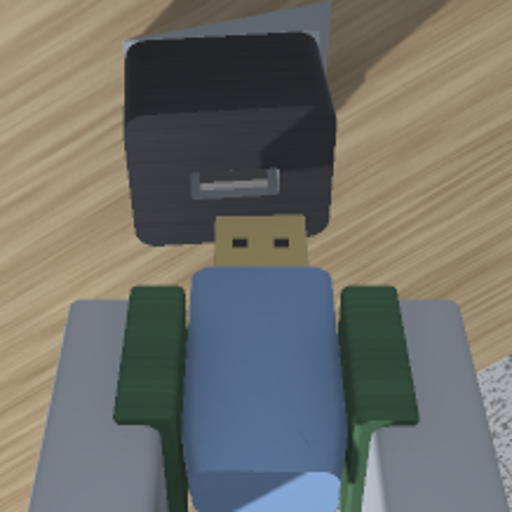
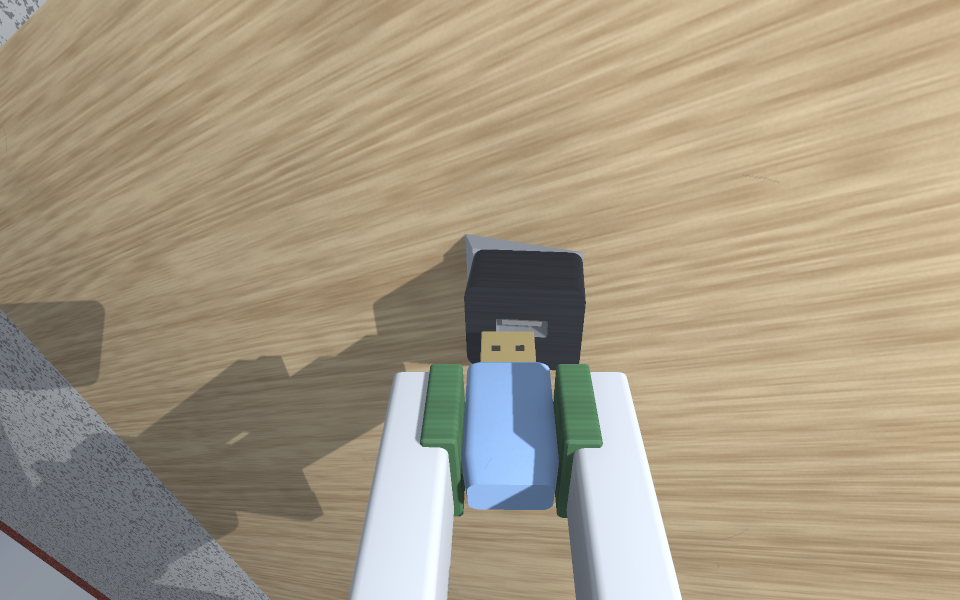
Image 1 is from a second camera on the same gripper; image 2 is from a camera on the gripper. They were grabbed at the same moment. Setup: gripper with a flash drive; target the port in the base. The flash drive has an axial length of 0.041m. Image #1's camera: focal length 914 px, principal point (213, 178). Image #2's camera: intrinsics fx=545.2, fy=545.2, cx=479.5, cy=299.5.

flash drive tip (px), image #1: (260, 226)
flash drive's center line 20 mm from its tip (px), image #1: (262, 338)
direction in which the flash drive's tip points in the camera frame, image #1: [0.03, -0.62, 0.78]
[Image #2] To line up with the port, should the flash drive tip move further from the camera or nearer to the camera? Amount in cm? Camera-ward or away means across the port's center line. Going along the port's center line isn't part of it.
0.19 cm further
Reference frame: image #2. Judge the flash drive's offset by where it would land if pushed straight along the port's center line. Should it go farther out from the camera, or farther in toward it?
Farther out from the camera, 1.9 mm.
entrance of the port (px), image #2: (521, 328)
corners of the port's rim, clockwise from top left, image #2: (495, 318), (548, 321), (547, 337), (496, 334)
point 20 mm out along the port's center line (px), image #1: (247, 293)
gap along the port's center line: 0.66 cm
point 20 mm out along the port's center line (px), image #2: (516, 385)
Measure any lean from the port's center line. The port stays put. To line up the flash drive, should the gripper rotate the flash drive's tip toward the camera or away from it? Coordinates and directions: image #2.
Rotate the tip 3° away from the camera.
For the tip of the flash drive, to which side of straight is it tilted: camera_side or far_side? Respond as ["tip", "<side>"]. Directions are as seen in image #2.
["tip", "camera_side"]
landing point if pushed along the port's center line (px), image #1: (255, 193)
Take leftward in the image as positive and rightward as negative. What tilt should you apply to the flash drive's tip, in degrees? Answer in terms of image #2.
-5°
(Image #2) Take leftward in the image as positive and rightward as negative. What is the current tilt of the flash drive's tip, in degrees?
5°
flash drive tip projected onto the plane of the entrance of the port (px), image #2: (509, 320)
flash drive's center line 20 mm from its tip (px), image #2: (508, 405)
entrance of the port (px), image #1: (234, 184)
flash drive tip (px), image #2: (507, 338)
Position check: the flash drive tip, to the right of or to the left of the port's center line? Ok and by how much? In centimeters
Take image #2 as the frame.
0.31 cm left
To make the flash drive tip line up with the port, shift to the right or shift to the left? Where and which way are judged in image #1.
left
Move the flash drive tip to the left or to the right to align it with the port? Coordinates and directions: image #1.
left
